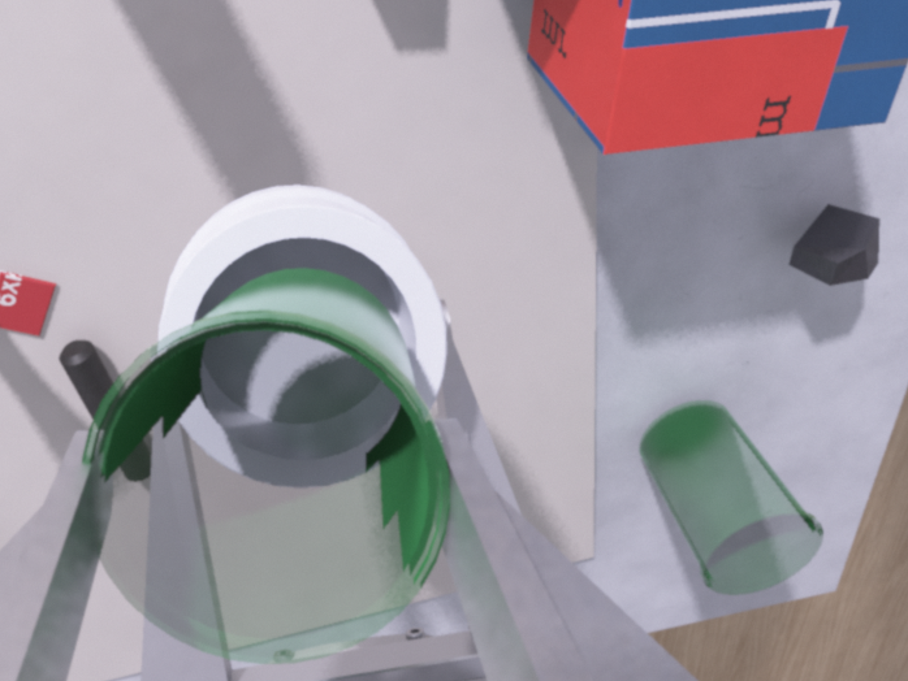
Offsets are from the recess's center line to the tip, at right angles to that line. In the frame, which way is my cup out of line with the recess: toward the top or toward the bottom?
bottom
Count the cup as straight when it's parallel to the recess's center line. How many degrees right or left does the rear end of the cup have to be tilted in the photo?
7° right.
